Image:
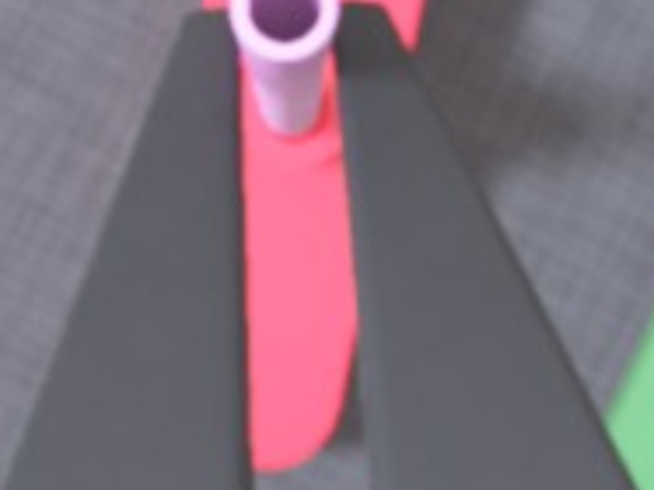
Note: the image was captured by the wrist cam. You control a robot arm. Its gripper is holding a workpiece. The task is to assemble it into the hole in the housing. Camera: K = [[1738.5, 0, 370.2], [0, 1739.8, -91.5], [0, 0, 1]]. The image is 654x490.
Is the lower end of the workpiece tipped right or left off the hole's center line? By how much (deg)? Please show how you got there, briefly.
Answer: Lower end at [290, 108]
50 mm back along its center line: [288, 76]
If it were straight, that would be at [280, 93]
The difference has a component of 8.4 px right
At about 9.9 px/mm, that's 8.4 / 9.9 = 0.8 mm
Its upper end leans asin(0.8 / 50) = 1° that way, so its lower end points left
Answer: left, 1°
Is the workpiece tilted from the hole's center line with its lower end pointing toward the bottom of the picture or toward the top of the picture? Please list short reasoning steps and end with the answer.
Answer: Lower end at [290, 108]
50 mm back along its center line: [288, 76]
If it were straight, that would be at [280, 93]
The difference has a component of 17.0 px toward the top of the picture
At about 9.94 px/mm, that's 17.0 / 9.94 = 1.7 mm
Its upper end leans asin(1.7 / 50) = 2° that way, so its lower end points toward the bottom of the picture
Answer: down
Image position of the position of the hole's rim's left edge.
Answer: [267, 108]
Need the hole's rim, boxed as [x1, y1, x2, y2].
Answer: [267, 79, 324, 137]
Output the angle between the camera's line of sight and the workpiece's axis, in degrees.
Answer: 4°
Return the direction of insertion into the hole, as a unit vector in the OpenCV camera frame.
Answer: [-0.02, 0.14, 0.99]
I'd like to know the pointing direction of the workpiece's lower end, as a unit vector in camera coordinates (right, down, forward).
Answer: [-0.04, 0.18, 0.98]
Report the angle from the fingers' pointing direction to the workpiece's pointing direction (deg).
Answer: 47°
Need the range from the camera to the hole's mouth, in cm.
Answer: 23.0 cm
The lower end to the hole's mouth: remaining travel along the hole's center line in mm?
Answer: Can't tell exactly when looking along the axis: roughly 0 to 19 mm. A look from the side would settle it.
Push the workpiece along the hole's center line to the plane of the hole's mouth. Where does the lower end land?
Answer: [290, 108]
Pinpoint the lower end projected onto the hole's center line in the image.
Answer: [295, 107]
